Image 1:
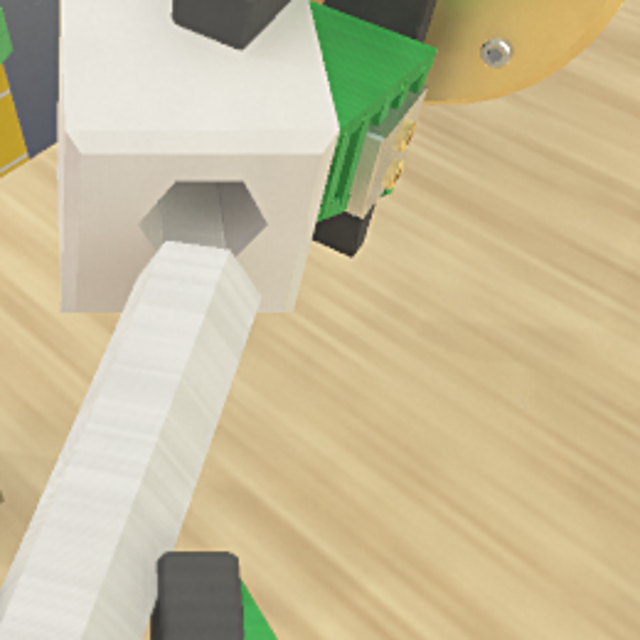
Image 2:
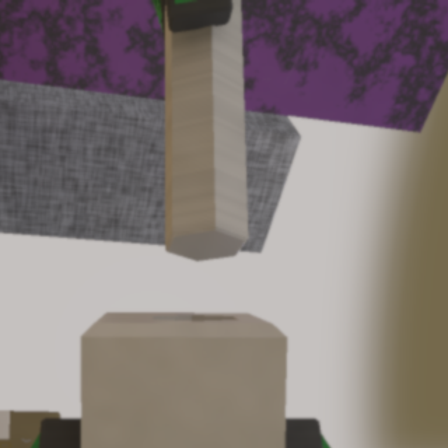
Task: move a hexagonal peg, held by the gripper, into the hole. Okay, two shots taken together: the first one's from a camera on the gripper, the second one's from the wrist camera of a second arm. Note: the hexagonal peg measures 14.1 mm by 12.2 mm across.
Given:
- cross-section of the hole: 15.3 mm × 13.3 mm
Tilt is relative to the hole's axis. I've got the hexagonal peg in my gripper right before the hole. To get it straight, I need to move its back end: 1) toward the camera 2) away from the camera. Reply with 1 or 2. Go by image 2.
1
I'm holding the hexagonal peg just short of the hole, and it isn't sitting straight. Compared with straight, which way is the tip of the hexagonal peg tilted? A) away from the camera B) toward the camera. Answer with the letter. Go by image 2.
B
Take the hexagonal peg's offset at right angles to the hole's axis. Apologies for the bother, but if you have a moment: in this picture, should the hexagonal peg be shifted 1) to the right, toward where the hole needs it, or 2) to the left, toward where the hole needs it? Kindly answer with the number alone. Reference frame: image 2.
2
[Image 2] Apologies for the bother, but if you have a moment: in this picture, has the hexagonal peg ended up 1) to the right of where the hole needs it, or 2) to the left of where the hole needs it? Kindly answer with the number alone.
1
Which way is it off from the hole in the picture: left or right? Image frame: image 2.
Right
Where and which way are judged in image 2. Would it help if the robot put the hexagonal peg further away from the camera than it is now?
No
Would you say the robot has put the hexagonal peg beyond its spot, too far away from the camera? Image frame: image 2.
Yes
